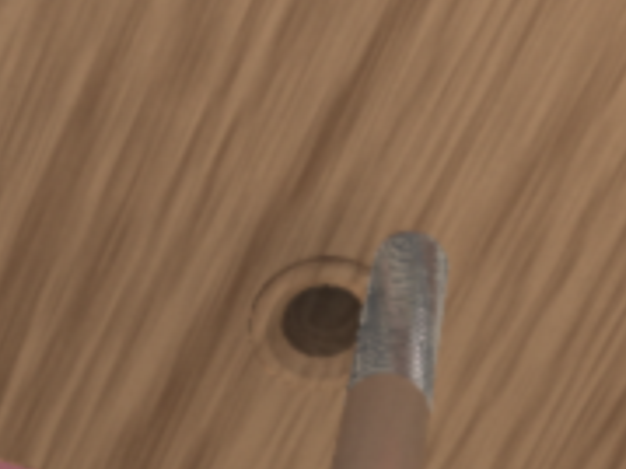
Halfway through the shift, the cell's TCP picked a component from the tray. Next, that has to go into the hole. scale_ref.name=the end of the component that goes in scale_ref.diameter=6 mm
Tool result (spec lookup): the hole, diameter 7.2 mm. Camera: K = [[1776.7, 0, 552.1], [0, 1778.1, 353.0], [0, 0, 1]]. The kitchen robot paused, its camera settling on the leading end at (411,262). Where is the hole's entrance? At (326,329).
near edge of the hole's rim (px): (314,294)
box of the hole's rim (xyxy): [283, 292, 368, 366]
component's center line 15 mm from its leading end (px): (396,351)
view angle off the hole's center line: 30°
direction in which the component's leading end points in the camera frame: [0.00, -0.47, 0.88]
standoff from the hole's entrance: 8.4 mm
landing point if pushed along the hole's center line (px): (395,216)
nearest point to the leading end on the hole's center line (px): (338,380)
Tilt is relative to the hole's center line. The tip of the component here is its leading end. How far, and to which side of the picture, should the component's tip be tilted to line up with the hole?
12° to the left
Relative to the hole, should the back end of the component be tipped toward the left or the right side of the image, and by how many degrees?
Toward the right side, 12 degrees
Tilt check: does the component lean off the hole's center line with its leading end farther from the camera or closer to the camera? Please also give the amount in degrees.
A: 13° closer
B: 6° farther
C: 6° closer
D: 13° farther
B
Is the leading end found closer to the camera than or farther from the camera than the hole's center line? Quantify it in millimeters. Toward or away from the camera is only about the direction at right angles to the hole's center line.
8.6 mm closer
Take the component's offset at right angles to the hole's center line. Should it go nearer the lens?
No
